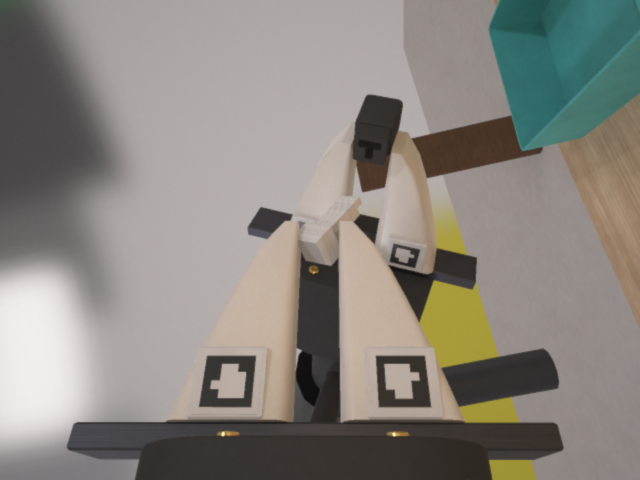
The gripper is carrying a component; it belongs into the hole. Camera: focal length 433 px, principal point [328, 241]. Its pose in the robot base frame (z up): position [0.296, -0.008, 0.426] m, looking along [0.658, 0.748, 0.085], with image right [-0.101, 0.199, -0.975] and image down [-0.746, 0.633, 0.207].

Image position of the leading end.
[354, 204]

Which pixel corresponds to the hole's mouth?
[369, 150]

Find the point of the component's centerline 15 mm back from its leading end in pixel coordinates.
[329, 232]

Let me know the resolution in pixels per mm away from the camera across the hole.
2.1

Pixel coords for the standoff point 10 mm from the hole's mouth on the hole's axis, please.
[362, 168]

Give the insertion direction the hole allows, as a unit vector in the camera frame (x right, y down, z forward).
[0.28, -0.77, 0.57]

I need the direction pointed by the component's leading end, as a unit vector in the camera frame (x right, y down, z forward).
[0.56, -0.62, 0.55]

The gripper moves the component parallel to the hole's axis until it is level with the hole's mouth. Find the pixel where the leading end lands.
[372, 151]

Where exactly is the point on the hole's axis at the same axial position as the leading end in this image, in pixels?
[350, 203]

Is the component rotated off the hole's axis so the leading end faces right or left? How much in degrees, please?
18.2° right

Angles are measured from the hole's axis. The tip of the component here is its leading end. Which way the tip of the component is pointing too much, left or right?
It points too much to the right.

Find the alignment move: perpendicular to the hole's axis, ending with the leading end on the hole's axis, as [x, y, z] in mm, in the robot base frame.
[0.5, -0.6, 1.2]

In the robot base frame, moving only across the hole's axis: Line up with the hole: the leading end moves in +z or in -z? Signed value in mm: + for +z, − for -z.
1.2

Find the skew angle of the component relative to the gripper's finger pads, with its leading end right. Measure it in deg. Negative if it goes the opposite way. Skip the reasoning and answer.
34.1

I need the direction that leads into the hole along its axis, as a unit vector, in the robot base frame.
[0.92, 0.00, -0.39]

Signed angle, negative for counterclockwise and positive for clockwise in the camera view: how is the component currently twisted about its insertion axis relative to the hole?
-26.2°
